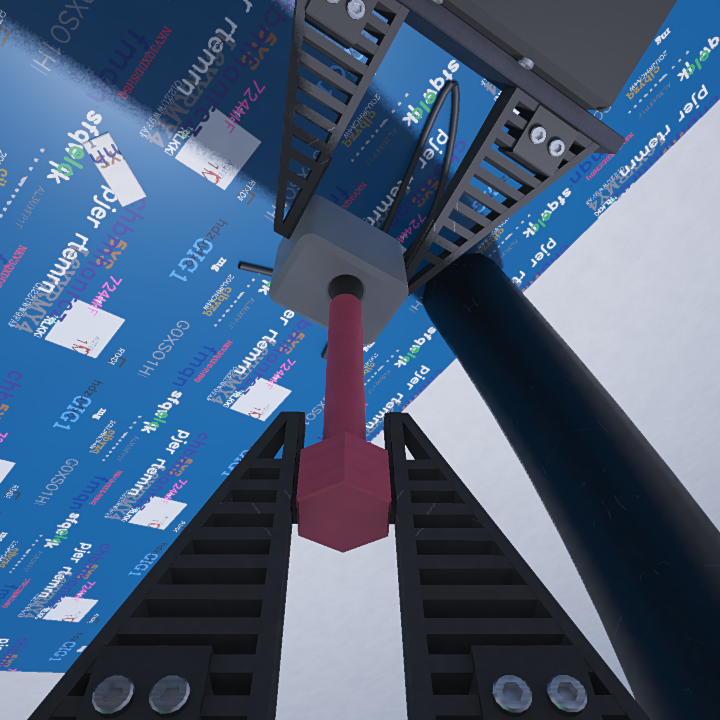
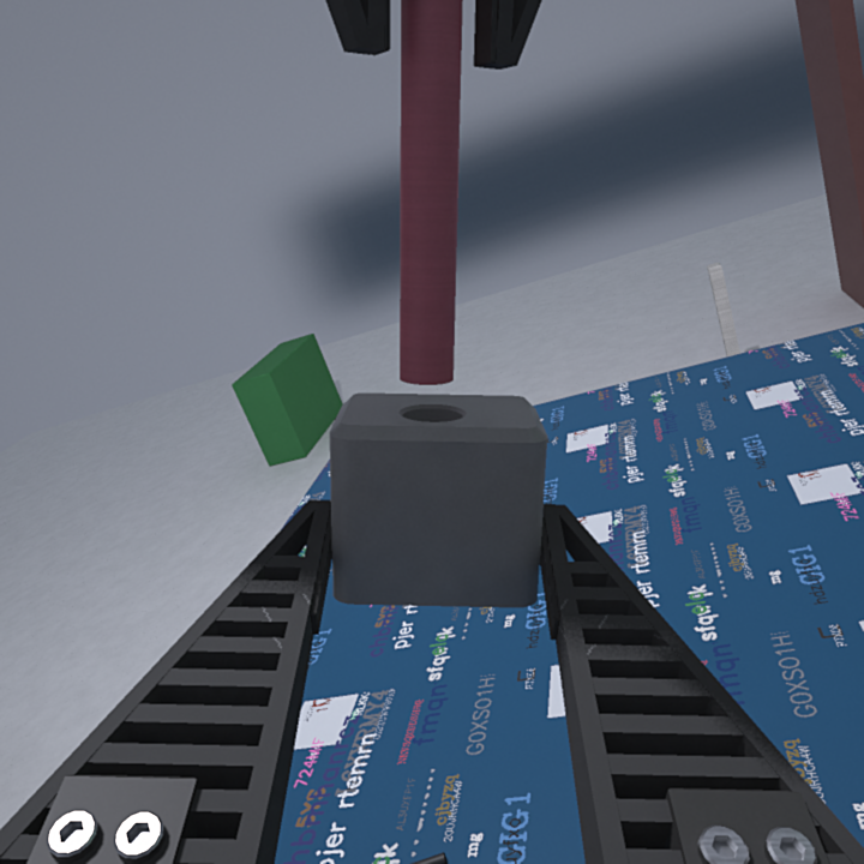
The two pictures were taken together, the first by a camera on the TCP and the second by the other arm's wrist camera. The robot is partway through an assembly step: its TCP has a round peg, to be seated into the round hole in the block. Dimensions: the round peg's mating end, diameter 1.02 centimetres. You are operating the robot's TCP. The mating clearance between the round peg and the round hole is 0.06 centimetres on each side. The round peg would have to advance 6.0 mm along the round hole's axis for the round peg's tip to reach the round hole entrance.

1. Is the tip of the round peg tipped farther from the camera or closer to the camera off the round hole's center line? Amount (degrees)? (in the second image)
0 degrees

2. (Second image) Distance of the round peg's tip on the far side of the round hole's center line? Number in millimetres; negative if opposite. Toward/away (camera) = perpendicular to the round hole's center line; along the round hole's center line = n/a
2.2

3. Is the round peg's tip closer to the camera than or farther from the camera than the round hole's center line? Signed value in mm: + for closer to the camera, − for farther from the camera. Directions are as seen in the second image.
-2.2

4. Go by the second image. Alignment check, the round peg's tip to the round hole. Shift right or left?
right

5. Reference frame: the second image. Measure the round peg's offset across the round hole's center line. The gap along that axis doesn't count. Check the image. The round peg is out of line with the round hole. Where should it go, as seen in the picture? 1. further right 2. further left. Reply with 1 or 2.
1
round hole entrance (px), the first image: [346, 291]
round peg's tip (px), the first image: [345, 308]
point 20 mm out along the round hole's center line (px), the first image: [345, 325]
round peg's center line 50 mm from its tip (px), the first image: [344, 410]
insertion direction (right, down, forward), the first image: [-0.01, -0.57, 0.82]
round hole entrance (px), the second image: [432, 412]
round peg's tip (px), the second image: [426, 378]
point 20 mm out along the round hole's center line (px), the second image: [434, 306]
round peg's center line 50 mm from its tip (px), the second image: [430, 91]
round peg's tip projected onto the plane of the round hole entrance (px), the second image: [426, 409]
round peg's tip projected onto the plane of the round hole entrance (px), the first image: [345, 298]
